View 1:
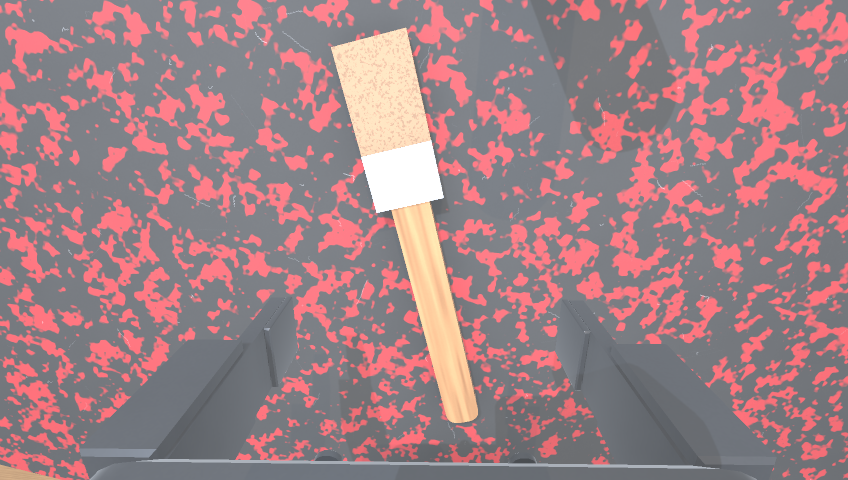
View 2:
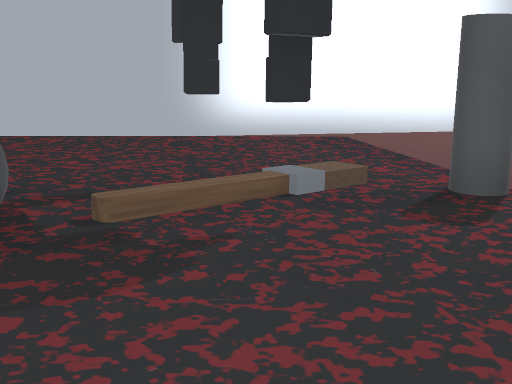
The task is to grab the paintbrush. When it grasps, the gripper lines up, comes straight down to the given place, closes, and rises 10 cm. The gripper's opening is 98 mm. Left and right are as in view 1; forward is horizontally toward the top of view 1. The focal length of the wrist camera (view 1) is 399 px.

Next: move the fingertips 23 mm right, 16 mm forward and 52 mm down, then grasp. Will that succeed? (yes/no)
yes
